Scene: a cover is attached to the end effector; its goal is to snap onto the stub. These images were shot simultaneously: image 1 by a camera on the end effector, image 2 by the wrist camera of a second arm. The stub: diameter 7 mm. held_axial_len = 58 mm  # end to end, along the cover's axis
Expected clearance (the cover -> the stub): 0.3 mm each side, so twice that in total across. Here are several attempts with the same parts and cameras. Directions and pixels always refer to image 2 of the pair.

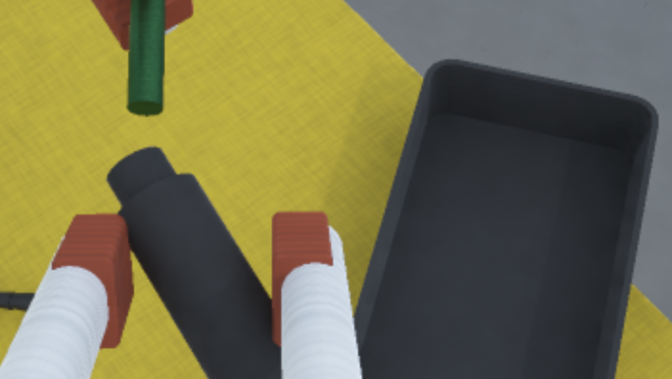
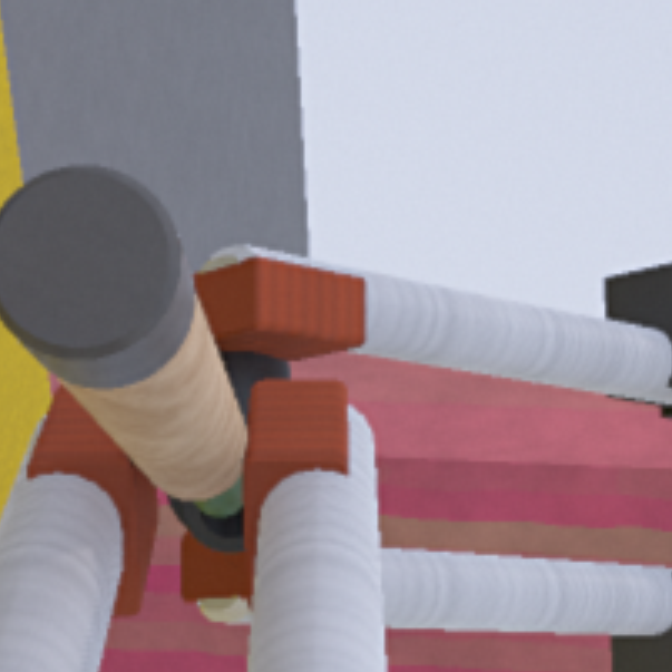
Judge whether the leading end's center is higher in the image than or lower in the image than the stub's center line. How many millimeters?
Lower, 1.7 mm
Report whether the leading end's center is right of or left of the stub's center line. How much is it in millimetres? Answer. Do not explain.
Right, 0.5 mm
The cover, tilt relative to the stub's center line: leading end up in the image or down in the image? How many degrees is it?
Down, 31°
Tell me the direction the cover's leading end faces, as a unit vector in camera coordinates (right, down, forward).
[0.04, 0.40, -0.91]

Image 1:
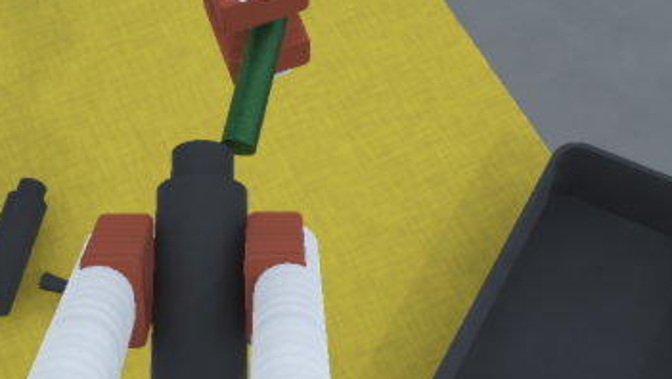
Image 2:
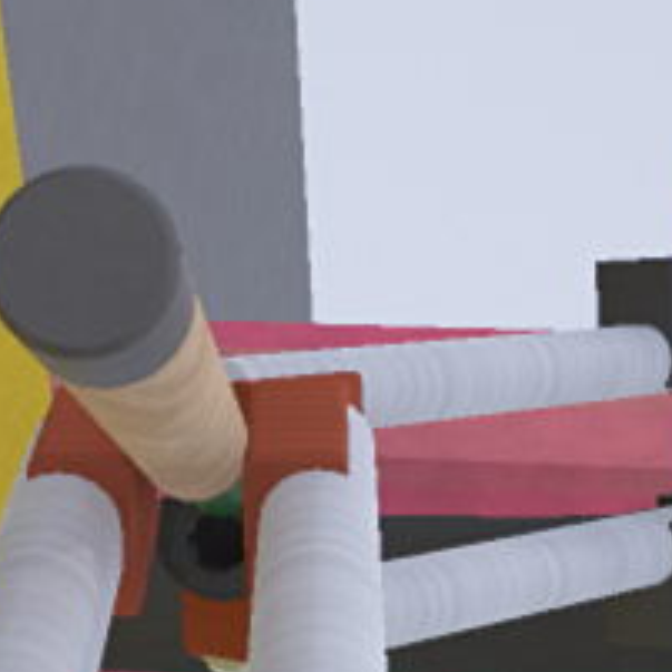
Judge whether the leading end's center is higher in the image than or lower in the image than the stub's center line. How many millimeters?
Lower, 6.4 mm
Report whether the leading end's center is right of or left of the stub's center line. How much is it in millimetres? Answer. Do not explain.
Left, 0.4 mm
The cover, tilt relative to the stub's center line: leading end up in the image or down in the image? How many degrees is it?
Down, 13°
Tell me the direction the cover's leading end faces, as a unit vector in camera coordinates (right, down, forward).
[-0.02, 0.10, -0.99]
